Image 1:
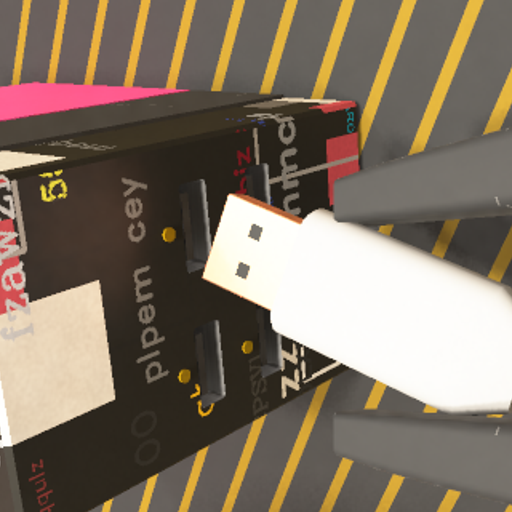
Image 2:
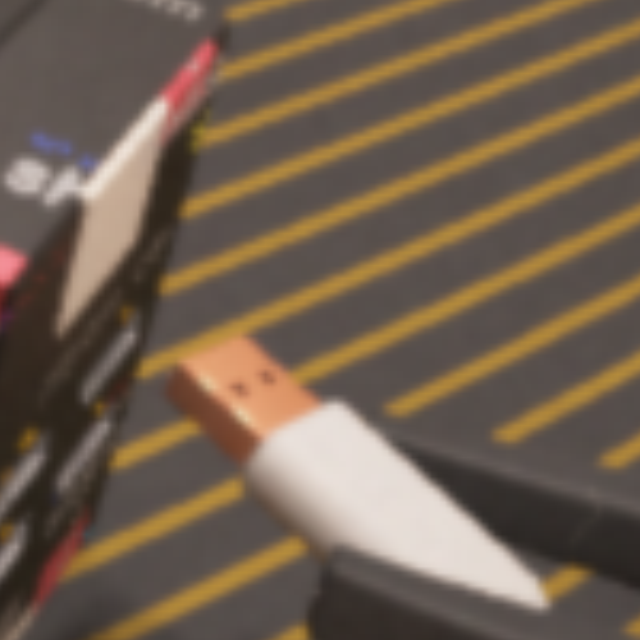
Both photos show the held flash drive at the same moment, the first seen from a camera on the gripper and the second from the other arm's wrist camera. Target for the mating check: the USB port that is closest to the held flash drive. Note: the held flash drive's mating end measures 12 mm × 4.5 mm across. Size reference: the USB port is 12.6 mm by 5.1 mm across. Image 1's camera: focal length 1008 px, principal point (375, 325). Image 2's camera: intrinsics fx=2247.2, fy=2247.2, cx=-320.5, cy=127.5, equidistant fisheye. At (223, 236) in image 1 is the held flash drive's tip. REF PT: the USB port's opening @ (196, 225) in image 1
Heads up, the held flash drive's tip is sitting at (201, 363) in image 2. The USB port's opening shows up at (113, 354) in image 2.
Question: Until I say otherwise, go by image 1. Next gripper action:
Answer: Swing the held flash drive's back end 13 degrees toward the top of the picture and 11 degrees to the near side, pivoting on its leading end. Roll it 17 degrees counterclockwise, as seen from its back end. Shift the held flash drive 0.8 mm toward the top of the picture and 3.7 mm to the far side. Then guide it straight in.

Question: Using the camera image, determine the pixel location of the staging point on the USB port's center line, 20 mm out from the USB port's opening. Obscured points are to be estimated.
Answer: (306, 242)

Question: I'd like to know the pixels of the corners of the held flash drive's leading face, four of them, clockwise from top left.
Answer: (228, 192), (246, 194), (219, 277), (200, 278)

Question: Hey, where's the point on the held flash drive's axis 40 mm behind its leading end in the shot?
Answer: (490, 356)

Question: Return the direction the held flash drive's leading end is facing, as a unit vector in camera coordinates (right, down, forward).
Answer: [-0.85, -0.39, 0.36]

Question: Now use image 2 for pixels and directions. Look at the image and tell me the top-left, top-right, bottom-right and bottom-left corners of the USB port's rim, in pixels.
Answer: (144, 301), (134, 337), (81, 408), (90, 372)

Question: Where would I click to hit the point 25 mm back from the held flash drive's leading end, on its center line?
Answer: (384, 529)

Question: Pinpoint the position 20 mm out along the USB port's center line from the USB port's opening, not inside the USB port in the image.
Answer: (289, 439)

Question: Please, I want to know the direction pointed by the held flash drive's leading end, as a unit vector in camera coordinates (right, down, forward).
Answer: [-0.62, -0.60, 0.50]

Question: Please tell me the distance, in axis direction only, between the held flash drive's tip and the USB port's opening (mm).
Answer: 8.9 mm

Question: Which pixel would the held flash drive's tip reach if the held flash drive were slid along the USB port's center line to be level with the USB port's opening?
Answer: (122, 325)

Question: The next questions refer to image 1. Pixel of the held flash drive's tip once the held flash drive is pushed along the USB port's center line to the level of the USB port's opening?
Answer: (176, 228)

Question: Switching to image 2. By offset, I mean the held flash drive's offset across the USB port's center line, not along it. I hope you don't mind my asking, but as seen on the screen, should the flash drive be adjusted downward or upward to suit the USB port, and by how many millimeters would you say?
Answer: Downward, 3.0 mm

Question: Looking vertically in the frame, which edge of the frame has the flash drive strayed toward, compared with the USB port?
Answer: The top edge

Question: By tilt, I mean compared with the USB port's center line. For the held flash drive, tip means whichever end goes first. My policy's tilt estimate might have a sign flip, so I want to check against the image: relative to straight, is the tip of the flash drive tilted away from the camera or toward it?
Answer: The tip is tilted away from the camera.

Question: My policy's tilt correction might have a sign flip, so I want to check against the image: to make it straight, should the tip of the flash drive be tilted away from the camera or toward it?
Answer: The tip should be tilted toward the camera.
